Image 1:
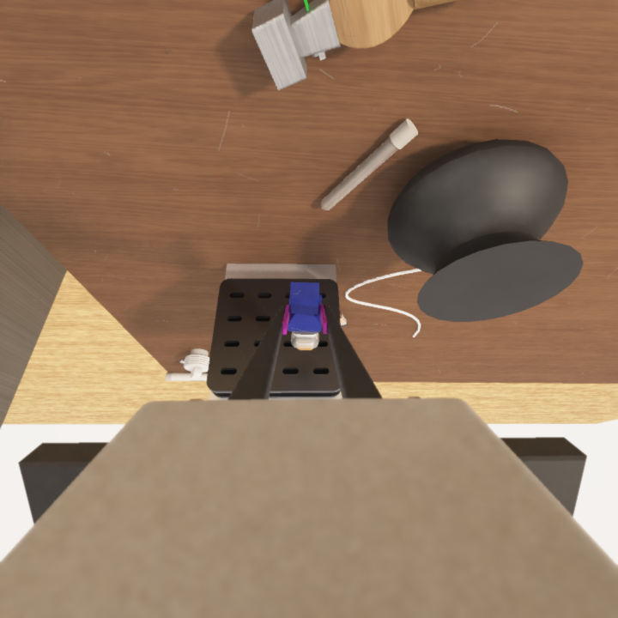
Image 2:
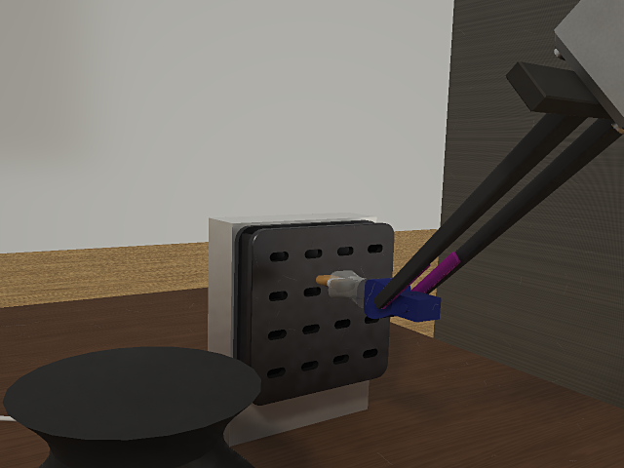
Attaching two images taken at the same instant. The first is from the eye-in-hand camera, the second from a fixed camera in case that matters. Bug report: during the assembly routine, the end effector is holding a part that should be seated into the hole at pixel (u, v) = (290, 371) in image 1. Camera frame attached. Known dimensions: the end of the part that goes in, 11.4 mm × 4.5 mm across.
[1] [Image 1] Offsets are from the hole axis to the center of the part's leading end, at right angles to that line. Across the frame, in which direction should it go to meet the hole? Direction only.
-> left

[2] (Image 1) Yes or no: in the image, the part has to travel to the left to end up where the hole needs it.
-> Yes

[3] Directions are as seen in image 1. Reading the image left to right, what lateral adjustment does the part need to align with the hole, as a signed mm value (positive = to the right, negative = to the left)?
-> -10.5 mm

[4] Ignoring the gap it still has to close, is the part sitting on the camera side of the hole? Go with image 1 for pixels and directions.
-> No
